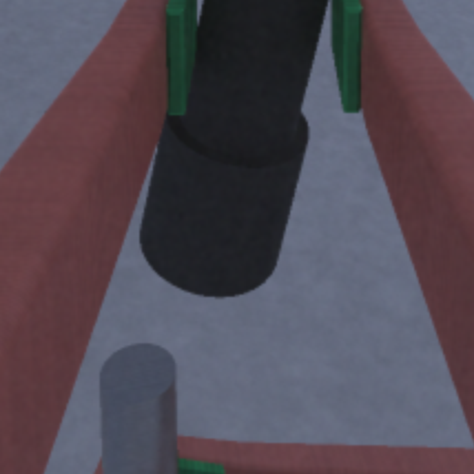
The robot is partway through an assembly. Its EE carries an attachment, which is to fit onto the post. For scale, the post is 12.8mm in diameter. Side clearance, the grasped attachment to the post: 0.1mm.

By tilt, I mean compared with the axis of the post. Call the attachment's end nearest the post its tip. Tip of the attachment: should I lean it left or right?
Right.
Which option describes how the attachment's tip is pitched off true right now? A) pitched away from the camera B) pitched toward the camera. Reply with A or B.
A
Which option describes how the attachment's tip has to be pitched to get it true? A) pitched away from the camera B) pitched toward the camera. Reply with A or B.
B
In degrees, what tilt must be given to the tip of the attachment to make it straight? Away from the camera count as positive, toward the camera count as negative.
-6°
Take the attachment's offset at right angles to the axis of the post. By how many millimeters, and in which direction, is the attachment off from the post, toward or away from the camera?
5.0 mm toward the camera
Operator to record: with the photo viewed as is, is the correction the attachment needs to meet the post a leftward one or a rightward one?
Leftward
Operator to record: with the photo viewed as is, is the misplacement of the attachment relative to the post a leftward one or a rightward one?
Rightward
